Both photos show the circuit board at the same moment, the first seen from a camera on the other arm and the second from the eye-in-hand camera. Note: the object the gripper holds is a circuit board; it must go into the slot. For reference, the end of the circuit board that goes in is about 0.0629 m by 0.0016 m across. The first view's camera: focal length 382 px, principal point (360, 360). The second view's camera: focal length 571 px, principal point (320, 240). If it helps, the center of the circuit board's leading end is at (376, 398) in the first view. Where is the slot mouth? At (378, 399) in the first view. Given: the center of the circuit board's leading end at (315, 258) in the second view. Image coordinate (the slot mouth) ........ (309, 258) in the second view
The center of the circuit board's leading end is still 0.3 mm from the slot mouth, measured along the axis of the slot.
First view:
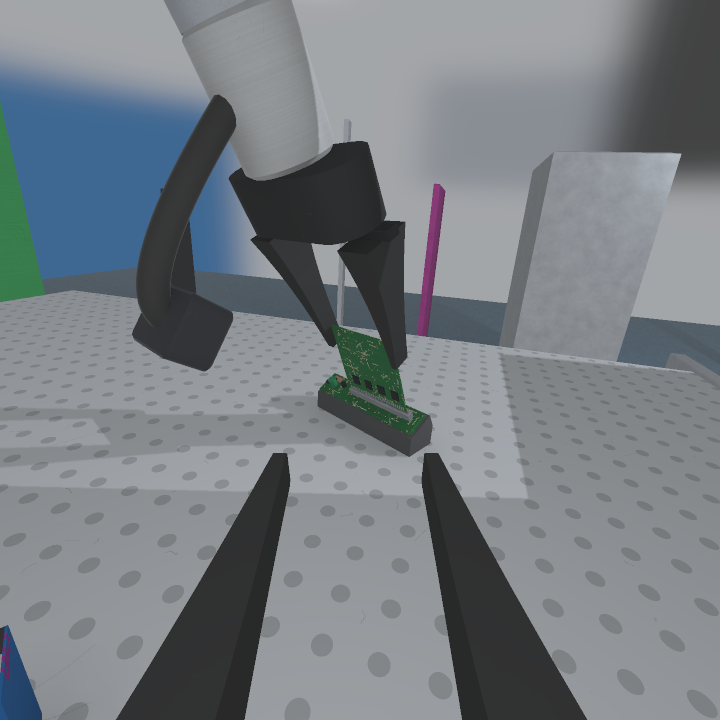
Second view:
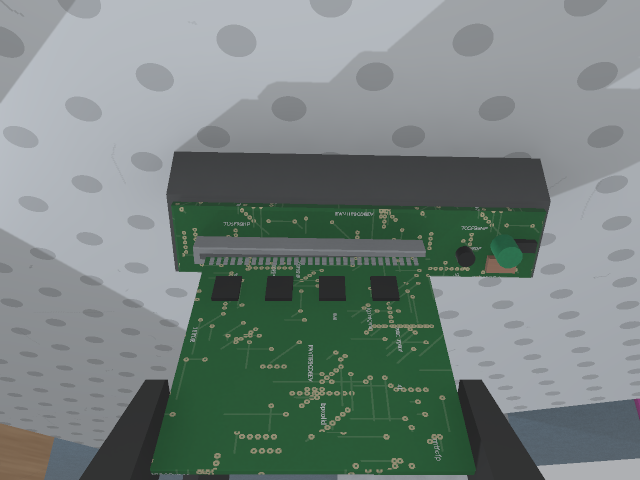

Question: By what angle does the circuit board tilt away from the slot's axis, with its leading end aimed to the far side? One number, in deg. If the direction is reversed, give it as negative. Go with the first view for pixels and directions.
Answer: -4

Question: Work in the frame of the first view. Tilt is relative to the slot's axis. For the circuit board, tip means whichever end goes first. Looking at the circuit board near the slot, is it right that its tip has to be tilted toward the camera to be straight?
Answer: No

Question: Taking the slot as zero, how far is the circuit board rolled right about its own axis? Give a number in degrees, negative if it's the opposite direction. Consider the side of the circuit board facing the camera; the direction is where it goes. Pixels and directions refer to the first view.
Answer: 1

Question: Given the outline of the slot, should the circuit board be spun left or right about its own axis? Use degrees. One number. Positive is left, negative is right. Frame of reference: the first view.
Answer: 1

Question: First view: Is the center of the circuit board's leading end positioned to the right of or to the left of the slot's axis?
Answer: left

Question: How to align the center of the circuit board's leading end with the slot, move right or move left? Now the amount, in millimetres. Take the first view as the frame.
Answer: right, 1.0 mm
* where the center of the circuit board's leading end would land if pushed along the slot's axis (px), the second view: (315, 258)
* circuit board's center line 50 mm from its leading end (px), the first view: (364, 351)
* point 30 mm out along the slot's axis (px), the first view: (368, 375)

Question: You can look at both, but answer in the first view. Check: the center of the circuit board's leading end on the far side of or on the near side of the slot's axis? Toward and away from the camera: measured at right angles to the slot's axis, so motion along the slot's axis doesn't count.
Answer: far side

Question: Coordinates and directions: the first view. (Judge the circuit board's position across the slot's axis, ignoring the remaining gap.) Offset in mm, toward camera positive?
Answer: -1.4 mm
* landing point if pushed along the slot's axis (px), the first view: (376, 398)
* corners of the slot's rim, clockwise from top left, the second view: (202, 253), (416, 257), (415, 262), (202, 259)
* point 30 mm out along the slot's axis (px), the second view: (307, 321)

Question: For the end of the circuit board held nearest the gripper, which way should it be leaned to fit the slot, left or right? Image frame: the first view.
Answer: left

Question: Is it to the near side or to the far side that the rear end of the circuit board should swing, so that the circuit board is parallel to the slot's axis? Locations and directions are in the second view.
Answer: near side

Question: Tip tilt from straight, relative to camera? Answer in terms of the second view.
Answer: 7° toward the camera.
